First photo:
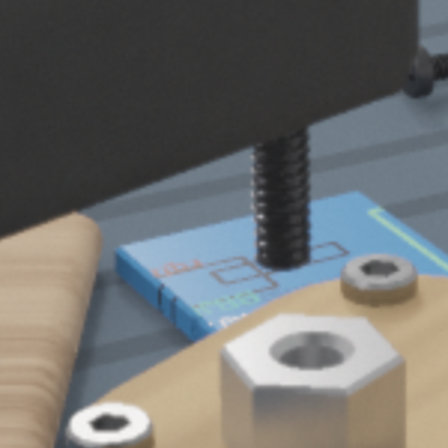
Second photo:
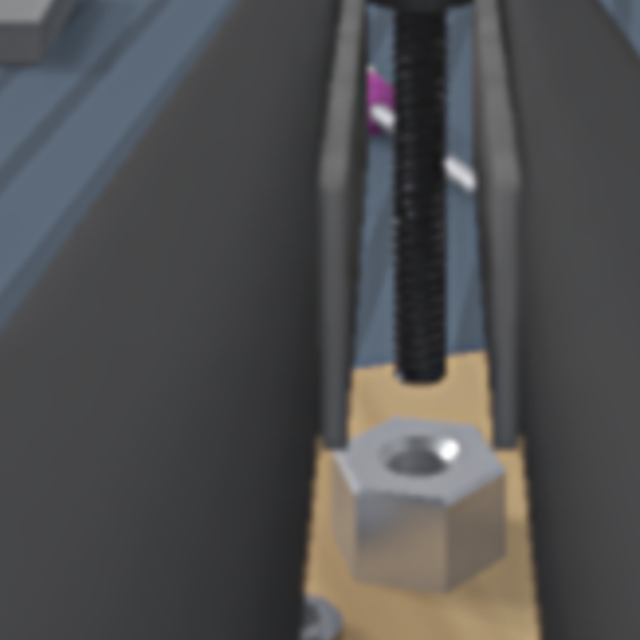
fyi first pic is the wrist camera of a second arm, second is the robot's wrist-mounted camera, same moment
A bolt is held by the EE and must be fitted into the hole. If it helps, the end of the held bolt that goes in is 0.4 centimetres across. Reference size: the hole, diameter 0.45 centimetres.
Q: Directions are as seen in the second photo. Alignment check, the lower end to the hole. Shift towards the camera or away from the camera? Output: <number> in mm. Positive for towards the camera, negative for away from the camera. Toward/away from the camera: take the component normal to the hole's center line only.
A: -2
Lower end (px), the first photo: (283, 260)
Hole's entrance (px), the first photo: (311, 350)
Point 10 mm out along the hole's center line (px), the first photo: (309, 217)
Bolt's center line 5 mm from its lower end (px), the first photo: (281, 192)
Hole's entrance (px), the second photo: (418, 455)
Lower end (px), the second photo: (420, 375)
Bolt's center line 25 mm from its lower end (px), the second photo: (420, 32)
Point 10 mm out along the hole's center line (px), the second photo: (418, 327)
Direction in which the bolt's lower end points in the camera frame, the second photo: [0.00, 0.97, 0.25]
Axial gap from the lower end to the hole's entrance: 7 mm
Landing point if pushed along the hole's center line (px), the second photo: (420, 472)
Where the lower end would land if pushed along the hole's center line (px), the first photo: (285, 359)

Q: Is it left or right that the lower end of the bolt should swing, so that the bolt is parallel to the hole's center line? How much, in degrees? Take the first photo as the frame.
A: 0°

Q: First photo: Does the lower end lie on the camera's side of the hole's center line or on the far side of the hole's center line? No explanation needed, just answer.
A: Camera's side

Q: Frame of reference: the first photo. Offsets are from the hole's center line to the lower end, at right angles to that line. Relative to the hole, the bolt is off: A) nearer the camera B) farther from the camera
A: A
